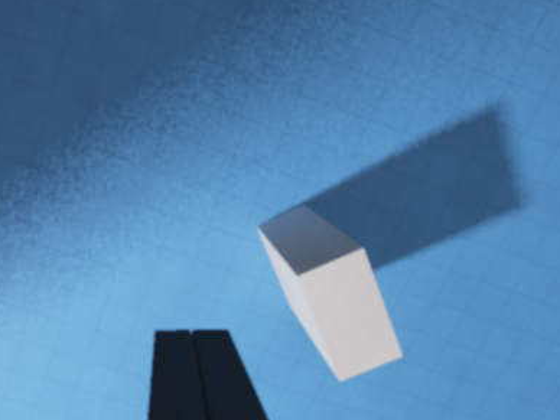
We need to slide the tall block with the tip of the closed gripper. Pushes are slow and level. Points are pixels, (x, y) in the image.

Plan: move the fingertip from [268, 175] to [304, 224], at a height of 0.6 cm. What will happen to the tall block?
It slides, and turns clockwise by about 25° (seen from above).
